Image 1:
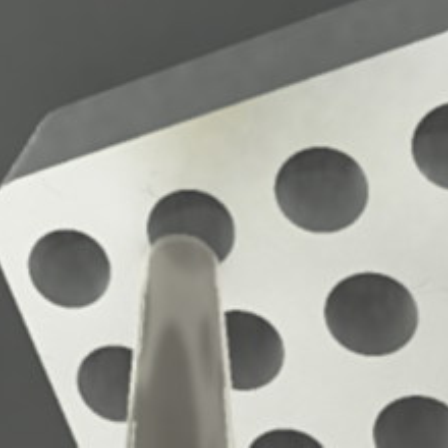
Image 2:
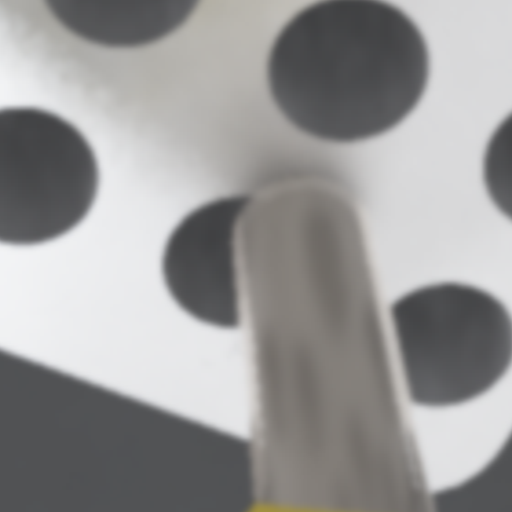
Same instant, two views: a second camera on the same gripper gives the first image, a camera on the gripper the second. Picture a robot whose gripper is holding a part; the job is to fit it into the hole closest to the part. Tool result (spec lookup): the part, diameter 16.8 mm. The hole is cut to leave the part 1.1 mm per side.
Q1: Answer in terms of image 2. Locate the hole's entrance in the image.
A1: (238, 264)
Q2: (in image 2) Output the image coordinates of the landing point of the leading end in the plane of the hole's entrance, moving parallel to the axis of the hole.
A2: (302, 233)
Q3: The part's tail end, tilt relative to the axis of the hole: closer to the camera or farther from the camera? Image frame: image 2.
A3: closer
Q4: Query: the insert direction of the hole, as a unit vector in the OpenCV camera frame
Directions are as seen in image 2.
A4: [-0.11, -0.55, 0.83]
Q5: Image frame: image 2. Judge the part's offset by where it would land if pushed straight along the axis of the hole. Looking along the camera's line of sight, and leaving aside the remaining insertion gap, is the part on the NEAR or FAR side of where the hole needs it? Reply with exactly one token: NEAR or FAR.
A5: NEAR
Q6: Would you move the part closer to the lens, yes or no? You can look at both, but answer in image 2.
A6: No
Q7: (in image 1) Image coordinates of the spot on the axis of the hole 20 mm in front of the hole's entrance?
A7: (188, 278)
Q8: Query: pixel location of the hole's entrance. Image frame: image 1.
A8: (190, 231)
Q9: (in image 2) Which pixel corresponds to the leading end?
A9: (302, 235)
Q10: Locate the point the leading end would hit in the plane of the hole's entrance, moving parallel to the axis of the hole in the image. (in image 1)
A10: (180, 267)
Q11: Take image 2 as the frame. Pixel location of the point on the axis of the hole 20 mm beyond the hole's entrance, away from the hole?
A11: (246, 354)
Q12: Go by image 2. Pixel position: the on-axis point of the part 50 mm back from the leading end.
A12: (338, 471)
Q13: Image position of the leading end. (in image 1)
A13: (180, 268)
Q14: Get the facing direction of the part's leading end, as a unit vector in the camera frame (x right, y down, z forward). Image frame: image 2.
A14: [-0.11, -0.52, 0.85]
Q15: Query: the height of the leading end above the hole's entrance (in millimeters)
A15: 0.4 mm
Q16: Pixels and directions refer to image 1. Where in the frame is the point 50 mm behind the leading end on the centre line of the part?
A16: (180, 436)
